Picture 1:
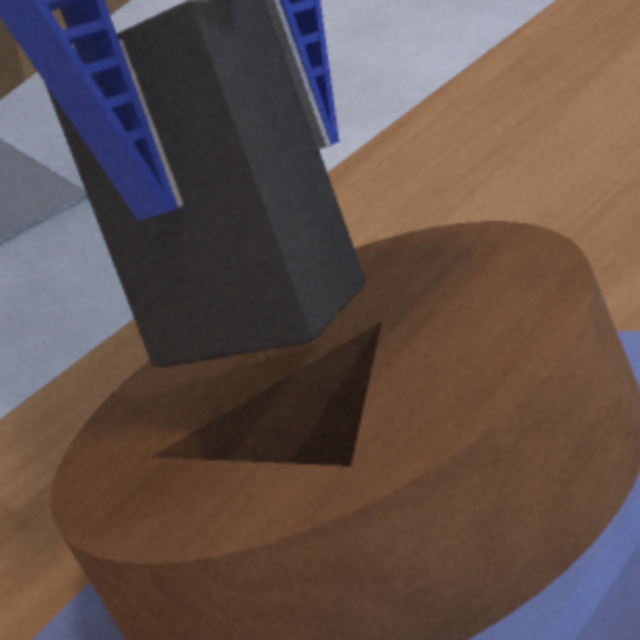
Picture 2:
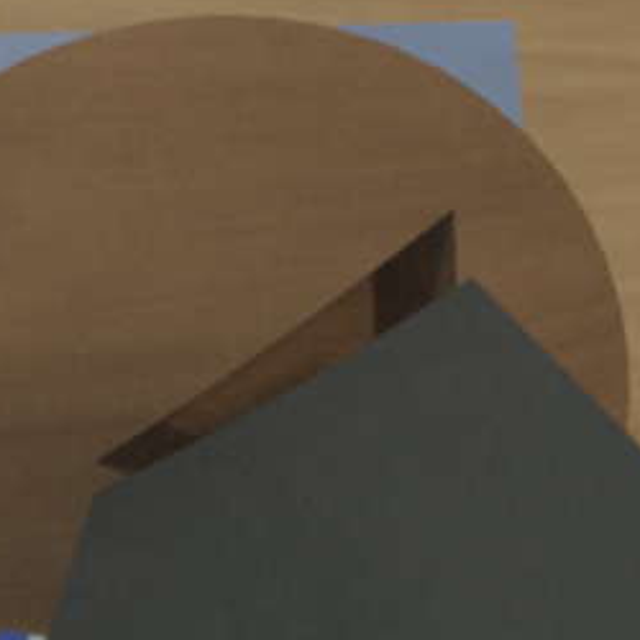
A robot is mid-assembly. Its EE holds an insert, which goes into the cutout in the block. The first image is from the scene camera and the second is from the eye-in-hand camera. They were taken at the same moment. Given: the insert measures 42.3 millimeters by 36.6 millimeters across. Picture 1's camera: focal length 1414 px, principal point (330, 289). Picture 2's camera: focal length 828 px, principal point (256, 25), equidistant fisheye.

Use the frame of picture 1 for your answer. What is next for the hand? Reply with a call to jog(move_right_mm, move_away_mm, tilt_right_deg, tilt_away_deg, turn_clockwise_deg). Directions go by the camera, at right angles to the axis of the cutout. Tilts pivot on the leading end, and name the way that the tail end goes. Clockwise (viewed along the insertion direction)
jog(-3.9, -3.4, -7, -13, 0)
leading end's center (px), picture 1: (278, 332)
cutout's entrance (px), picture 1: (293, 411)
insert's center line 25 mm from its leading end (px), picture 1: (228, 195)
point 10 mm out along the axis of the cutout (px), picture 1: (268, 363)
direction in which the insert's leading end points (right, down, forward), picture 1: [0.33, 0.93, 0.14]
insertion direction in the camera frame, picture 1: [0.40, 0.84, 0.35]
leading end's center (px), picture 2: (343, 482)
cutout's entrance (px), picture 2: (347, 430)
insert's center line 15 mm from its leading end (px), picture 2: (363, 568)
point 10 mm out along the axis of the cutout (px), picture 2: (380, 461)
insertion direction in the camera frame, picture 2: [-0.24, 0.13, 0.96]
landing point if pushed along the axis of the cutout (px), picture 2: (304, 439)
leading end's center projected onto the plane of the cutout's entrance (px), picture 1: (309, 393)
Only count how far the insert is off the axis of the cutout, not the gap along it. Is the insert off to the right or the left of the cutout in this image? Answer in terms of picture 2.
The left
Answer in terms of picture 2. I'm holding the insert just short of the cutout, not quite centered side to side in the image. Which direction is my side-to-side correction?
Rightward.
